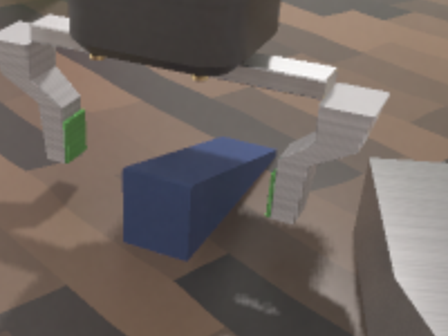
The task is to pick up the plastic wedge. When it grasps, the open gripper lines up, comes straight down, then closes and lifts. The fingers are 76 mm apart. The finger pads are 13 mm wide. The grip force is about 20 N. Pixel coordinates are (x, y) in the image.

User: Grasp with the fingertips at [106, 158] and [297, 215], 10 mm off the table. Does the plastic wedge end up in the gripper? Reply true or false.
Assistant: true
